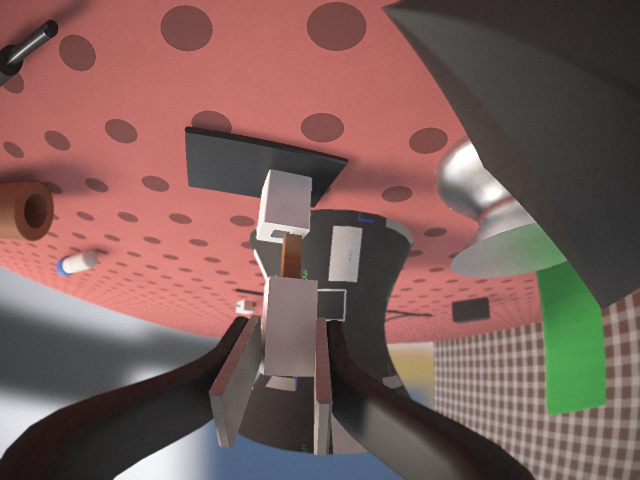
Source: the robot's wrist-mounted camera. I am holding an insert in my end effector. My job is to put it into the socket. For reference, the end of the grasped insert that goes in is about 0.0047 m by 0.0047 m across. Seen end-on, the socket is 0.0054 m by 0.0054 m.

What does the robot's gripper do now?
Twist the insert 4° clockwise, as seen from its back end. Shift the insert 0.0030 m left. Then guide it straight in.
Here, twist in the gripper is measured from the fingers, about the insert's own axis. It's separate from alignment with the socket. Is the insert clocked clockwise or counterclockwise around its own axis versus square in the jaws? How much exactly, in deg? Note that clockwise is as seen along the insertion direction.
Hard to tell from this view: probably between 31° clockwise and 2° clockwise. A closer look or another angle would help.
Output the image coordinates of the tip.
(292, 237)
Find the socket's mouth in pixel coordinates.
(281, 234)
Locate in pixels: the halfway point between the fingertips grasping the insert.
(288, 338)
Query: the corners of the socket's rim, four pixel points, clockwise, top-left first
(274, 229), (293, 232), (288, 239), (270, 236)
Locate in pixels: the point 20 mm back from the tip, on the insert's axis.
(288, 309)
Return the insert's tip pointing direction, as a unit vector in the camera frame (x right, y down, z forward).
[0.02, -0.93, 0.37]
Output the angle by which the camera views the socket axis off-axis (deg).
67
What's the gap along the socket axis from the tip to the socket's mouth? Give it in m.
0.0003 m
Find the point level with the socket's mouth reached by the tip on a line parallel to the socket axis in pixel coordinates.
(292, 236)
